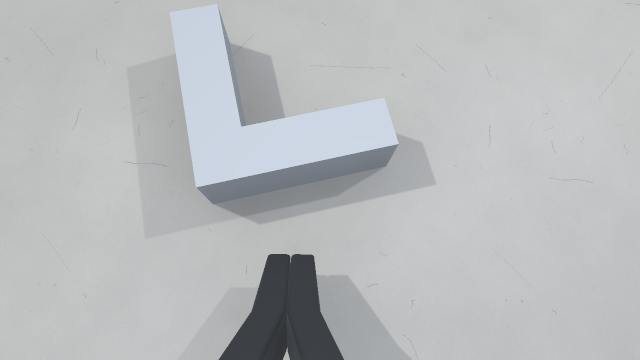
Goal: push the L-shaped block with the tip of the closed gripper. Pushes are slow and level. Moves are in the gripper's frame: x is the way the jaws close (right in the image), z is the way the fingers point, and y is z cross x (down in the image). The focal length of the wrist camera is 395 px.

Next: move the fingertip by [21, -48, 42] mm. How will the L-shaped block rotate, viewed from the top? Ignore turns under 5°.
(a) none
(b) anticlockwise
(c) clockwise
b

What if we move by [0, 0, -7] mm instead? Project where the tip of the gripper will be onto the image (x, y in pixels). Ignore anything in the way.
[290, 287]

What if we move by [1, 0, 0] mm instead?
[293, 275]

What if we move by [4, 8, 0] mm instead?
[300, 292]
